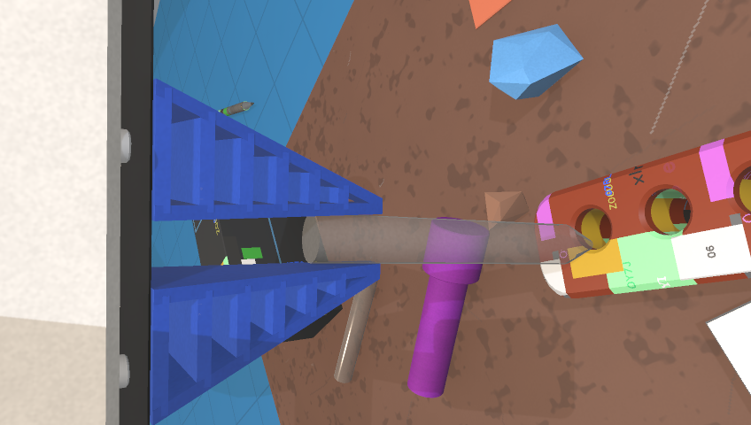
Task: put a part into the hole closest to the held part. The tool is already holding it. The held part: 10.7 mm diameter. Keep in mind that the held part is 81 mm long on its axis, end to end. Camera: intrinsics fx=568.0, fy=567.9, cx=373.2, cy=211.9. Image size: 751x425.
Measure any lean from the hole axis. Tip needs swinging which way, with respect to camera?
Away from the camera.
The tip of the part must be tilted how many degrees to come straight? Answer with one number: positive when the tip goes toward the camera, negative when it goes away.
-7°
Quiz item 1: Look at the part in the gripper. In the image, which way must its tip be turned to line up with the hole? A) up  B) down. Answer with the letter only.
A
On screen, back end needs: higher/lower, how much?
Lower, 3°
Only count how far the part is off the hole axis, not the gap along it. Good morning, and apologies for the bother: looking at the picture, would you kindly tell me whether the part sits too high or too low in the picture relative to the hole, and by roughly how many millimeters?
Too low, by 4 mm
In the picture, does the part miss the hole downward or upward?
It misses downward in the picture.
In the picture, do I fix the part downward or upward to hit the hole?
Fix it upward in the picture.
